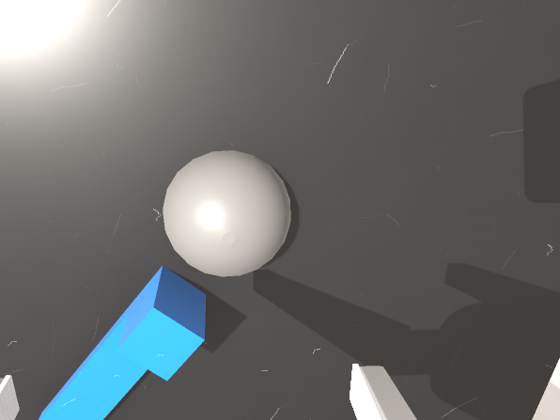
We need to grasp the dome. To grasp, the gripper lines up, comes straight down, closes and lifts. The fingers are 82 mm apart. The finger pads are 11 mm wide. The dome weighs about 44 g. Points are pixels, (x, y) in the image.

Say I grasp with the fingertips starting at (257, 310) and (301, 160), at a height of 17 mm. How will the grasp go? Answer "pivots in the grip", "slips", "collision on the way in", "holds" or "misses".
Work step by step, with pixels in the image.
Way in: clear.
The fingers overlap it by 8 mm from their tips.
They meet a corner or a slope.
That's too steep for friction to hold.
Answer: slips
